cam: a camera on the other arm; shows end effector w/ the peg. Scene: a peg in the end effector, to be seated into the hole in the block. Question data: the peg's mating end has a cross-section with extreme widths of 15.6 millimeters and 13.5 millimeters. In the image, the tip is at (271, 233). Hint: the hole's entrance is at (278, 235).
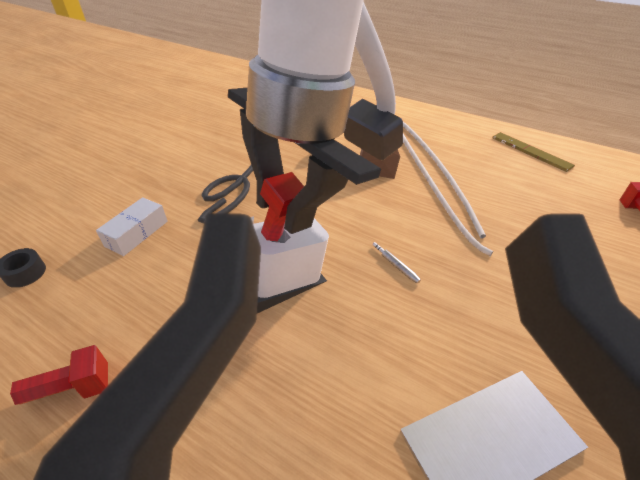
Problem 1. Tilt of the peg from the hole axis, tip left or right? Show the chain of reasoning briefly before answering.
Tip at (271, 233)
30 mm back along its center line: (281, 205)
If it were straight, that would be at (275, 197)
The difference has a component of 6.8 px right
At about 1.52 px/mm, that's 6.8 / 1.52 = 4.5 mm
Its back end leans asin(4.5 / 30) = 9° that way, so its tip points left
So: Left
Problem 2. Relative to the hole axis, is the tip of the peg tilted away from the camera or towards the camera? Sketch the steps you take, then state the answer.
Tip at (271, 233)
30 mm back along its center line: (281, 205)
If it were straight, that would be at (275, 197)
The difference has a component of 5.3 px towards the camera
At about 0.82 px/mm, that's 5.3 / 0.82 = 6.5 mm
Its back end leans asin(6.5 / 30) = 13° that way, so its tip points away from the camera
So: Away
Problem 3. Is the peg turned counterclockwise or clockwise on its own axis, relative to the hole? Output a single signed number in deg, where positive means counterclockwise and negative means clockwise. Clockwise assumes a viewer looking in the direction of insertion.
10
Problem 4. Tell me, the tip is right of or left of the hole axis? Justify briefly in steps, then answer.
Tip at (271, 233), hole at (278, 235)
Gap along the axis ≈ 2.2 mm
Pushed straight in, it lands at (271, 235)
Its miss has a component of 7.3 px left
Scale that way ≈ 1.41 px/mm
Offset = 7.3 / 1.41 = 5.2 mm
So: Left
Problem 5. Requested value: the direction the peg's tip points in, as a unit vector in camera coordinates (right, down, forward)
[-0.31, 0.61, 0.73]
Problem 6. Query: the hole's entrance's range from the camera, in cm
29.1 cm
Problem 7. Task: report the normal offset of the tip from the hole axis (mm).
5.3 mm
